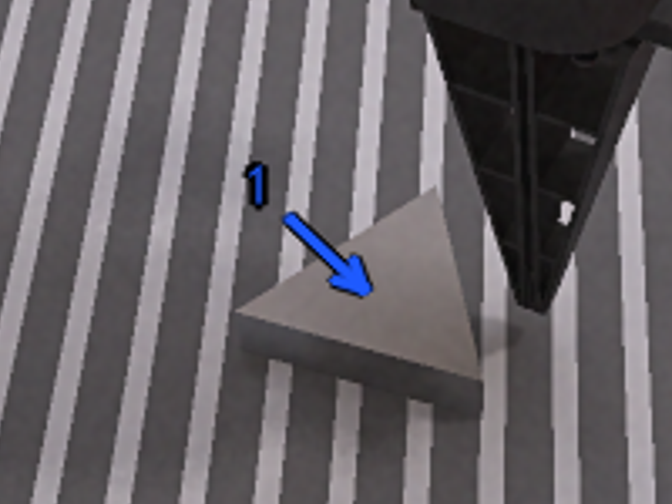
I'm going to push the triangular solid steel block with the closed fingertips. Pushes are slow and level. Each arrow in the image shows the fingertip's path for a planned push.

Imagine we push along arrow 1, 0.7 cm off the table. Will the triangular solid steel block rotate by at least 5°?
No
